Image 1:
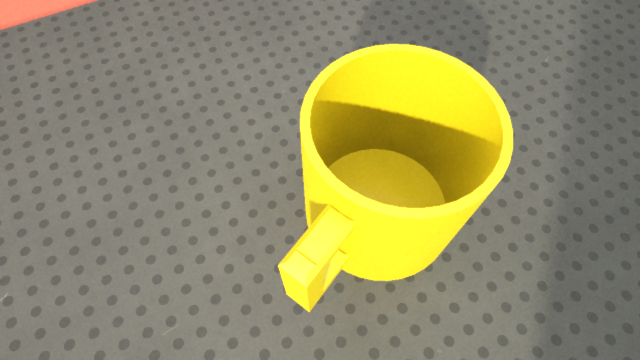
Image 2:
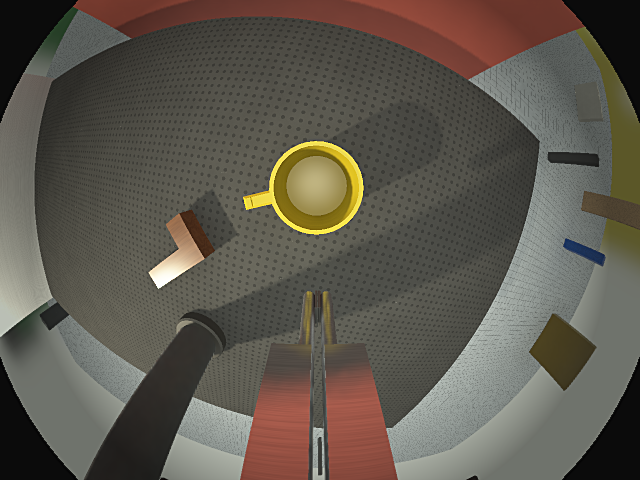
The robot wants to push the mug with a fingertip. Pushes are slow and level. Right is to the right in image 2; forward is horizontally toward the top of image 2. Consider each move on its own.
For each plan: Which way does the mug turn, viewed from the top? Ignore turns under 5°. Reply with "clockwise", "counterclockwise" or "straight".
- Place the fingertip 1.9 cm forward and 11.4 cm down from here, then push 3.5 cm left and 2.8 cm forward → clockwise
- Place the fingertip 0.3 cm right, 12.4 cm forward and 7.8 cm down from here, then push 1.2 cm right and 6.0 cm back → clockwise
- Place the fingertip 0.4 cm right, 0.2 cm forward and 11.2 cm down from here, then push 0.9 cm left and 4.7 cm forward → straight
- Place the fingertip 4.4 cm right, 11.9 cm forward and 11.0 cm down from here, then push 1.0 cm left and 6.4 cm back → clockwise
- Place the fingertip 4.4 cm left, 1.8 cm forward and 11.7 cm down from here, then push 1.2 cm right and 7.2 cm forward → clockwise
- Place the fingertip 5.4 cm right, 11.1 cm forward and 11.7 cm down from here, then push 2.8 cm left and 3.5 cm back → clockwise
